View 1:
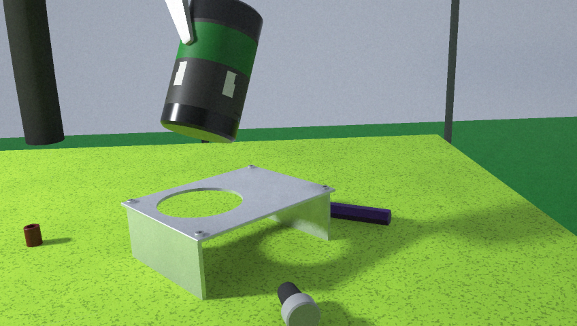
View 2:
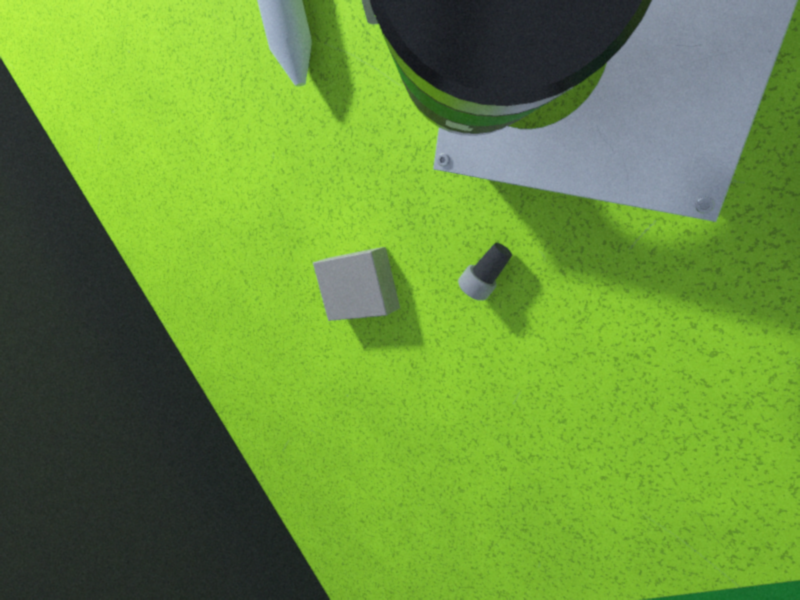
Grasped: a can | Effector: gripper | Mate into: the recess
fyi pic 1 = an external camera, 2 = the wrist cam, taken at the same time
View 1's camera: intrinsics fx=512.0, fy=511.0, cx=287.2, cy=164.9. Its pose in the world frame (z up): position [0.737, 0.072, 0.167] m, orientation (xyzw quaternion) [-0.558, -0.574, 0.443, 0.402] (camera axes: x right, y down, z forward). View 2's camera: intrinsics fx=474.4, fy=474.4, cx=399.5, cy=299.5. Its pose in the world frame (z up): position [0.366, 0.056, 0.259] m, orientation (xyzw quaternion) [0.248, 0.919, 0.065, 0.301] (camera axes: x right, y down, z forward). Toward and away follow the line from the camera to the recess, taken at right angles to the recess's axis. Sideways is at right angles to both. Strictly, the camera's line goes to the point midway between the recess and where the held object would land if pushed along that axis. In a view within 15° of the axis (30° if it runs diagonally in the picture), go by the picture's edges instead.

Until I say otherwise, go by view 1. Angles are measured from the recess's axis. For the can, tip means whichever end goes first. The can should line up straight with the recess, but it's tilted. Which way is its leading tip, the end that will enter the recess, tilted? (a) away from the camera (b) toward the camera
b
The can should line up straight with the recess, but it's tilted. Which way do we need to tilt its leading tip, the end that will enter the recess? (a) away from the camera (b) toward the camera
a
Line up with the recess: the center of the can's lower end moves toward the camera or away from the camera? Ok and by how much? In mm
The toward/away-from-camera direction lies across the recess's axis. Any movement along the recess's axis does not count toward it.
away, 9 mm
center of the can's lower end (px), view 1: (197, 134)
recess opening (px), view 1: (200, 201)
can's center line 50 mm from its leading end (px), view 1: (214, 63)
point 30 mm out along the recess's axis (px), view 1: (196, 160)
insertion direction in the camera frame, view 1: [0.03, 0.96, 0.28]
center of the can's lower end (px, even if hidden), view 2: (474, 57)
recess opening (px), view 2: (533, 52)
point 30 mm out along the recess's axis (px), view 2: (509, 39)
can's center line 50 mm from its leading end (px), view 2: (490, 10)
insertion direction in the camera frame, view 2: [0.52, -0.27, 0.81]
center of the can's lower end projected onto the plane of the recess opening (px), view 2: (521, 74)
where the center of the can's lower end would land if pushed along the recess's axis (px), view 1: (203, 205)
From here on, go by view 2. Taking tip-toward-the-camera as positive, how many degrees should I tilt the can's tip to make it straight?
24 degrees
